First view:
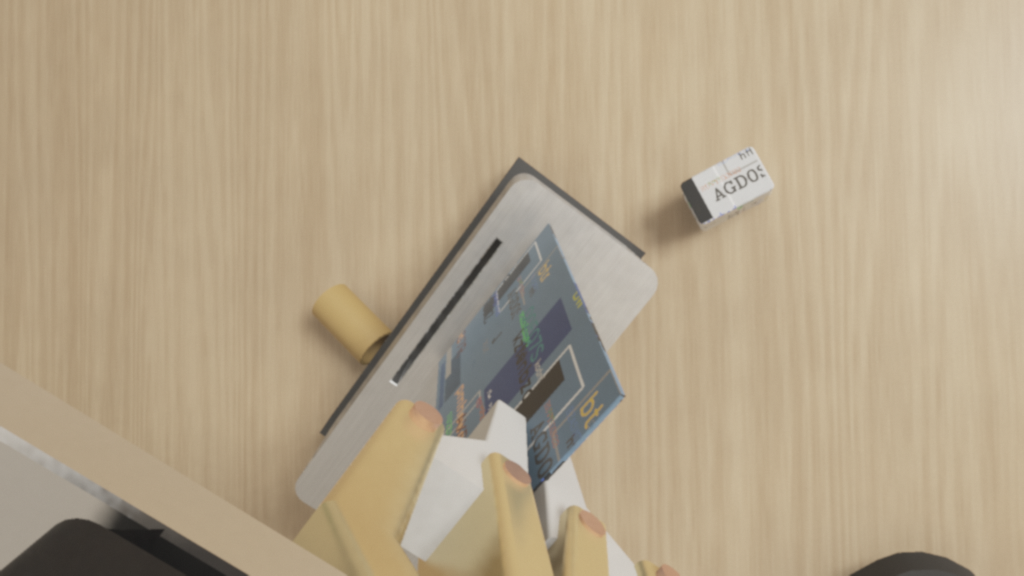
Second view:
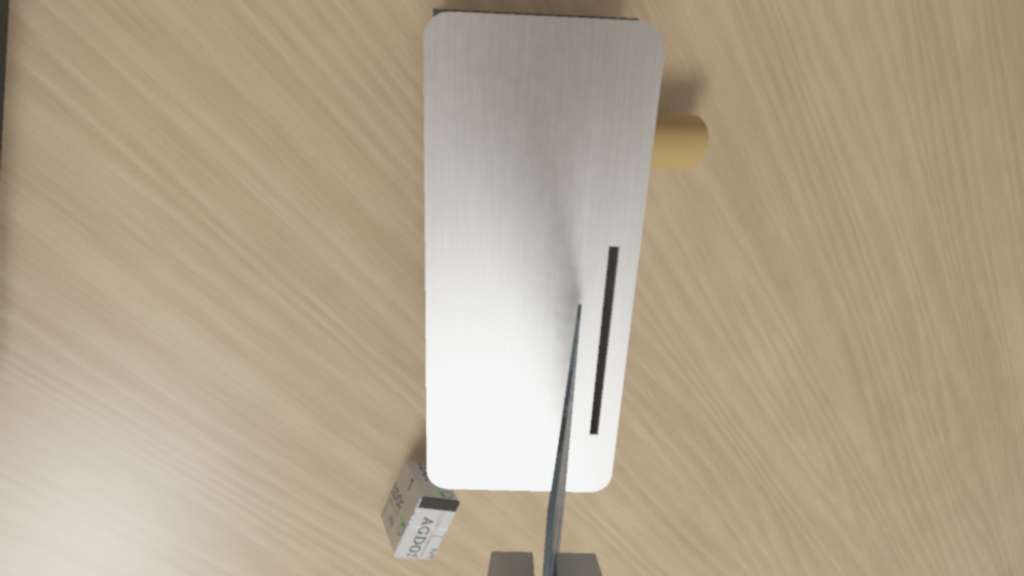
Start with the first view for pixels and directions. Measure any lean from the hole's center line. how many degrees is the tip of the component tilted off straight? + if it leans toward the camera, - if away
+9°

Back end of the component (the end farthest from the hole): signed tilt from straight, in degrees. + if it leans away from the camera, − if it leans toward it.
9°

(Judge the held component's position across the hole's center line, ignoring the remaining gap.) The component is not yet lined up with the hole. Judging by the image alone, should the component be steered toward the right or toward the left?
Toward the left

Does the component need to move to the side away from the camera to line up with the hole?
Yes

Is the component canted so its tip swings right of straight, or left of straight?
Left

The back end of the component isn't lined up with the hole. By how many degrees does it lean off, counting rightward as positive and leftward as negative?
+7°

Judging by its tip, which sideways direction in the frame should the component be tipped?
Right
